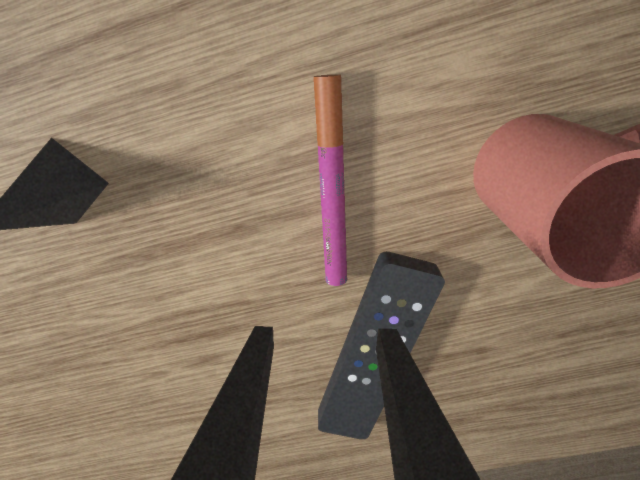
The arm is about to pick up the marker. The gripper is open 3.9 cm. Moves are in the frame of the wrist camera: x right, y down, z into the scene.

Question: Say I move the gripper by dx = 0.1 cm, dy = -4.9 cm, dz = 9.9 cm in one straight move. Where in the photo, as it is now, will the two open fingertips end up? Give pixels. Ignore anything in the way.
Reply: (293, 219) and (355, 220)

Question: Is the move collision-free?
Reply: Yes.
